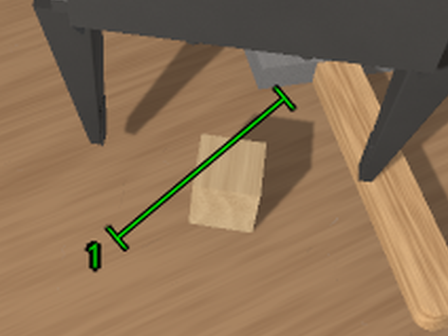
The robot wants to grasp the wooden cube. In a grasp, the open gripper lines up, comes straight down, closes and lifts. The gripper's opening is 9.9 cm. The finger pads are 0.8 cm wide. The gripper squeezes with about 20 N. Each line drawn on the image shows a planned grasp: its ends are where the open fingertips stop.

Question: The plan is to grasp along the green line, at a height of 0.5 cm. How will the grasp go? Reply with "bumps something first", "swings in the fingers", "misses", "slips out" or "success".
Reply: slips out
